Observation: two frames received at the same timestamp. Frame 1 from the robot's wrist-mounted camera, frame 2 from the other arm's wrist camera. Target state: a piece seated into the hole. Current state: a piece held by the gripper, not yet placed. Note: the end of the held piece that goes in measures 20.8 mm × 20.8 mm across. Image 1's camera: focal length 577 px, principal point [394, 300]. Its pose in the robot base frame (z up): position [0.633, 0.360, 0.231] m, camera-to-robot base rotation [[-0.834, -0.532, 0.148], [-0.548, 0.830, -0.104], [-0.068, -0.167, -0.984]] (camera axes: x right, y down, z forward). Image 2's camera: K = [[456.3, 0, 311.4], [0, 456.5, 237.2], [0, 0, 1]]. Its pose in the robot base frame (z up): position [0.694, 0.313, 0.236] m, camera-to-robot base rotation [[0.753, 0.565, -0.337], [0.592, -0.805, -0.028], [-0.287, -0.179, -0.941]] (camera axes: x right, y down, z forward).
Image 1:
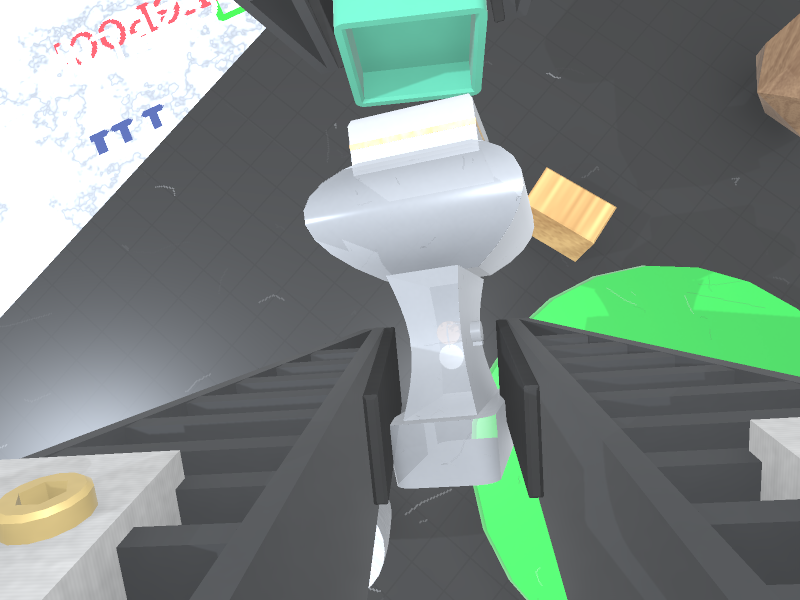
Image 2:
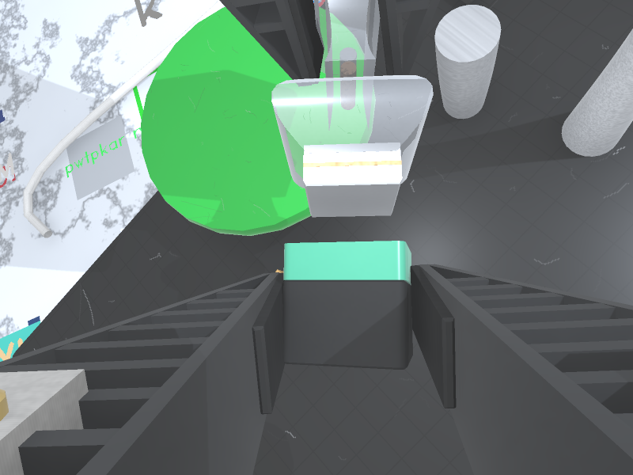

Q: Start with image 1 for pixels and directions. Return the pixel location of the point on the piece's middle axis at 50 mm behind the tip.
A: [458, 410]
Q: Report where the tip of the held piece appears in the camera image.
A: [422, 127]
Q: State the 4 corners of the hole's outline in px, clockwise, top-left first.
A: [345, 31], [476, 16], [471, 90], [364, 101]
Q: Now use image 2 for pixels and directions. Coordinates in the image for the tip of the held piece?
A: [351, 202]
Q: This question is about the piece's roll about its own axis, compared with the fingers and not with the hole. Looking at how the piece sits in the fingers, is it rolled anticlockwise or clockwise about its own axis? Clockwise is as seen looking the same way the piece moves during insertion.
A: anticlockwise
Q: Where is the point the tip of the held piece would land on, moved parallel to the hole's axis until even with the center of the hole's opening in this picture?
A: [351, 250]
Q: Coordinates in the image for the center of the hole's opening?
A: [352, 249]
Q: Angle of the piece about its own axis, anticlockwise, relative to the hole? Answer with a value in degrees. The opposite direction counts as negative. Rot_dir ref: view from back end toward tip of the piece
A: +11
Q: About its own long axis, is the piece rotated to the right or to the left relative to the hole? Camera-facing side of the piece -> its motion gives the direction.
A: right
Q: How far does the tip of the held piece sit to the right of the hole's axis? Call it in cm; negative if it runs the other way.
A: 0.0
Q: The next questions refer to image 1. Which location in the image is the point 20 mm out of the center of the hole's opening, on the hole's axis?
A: [421, 167]
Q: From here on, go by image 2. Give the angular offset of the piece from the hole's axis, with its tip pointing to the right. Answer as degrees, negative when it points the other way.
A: +1
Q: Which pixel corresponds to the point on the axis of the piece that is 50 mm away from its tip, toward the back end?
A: [347, 25]
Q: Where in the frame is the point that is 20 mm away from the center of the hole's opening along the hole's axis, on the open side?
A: [352, 162]
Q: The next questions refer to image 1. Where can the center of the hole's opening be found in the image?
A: [414, 63]
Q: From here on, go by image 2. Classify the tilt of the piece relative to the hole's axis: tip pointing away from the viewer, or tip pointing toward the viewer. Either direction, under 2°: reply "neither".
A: toward
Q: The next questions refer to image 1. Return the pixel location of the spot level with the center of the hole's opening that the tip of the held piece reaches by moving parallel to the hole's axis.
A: [417, 71]
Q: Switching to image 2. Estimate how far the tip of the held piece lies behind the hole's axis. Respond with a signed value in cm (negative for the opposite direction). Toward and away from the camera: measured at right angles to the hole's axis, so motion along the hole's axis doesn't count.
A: +0.2
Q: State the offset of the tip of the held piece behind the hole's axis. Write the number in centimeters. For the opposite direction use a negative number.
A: +0.2
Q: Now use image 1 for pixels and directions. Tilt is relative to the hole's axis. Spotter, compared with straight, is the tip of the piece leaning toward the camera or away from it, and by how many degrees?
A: Toward the camera, 8°
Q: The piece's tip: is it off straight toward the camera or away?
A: Toward, by 8°.
